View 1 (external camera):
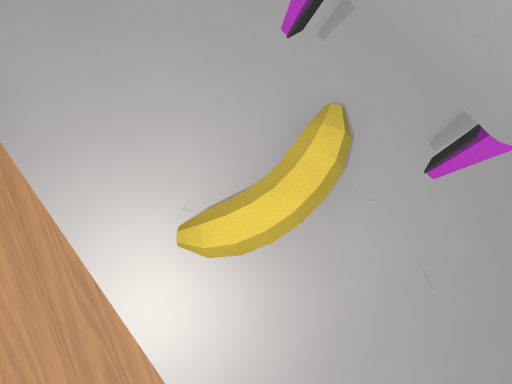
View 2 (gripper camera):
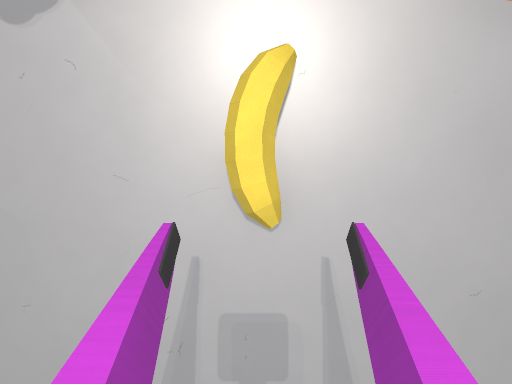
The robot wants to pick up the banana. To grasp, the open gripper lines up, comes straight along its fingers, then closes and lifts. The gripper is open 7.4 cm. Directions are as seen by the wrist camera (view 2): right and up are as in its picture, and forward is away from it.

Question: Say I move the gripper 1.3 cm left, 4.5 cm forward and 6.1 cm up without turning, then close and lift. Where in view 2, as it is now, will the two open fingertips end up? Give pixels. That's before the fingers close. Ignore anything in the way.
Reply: [177, 118] and [301, 117]

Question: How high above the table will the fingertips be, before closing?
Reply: 1.2 cm

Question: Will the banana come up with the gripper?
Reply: Yes.
